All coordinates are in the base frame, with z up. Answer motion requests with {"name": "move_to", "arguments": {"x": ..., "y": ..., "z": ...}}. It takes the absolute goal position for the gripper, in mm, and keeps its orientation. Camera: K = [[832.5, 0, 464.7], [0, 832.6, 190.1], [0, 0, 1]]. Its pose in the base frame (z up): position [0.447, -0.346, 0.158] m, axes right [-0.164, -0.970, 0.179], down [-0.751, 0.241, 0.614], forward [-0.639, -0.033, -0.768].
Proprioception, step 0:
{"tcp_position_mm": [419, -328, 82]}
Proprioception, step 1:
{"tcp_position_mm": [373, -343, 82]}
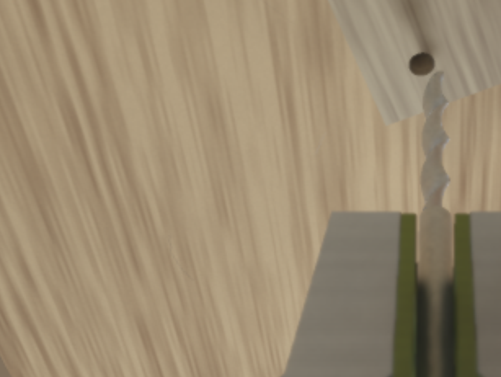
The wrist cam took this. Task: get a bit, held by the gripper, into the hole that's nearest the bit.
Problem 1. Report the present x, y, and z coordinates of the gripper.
[373, -343, 82]
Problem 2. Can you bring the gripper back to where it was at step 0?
{"name": "move_to", "arguments": {"x": 419, "y": -328, "z": 82}}
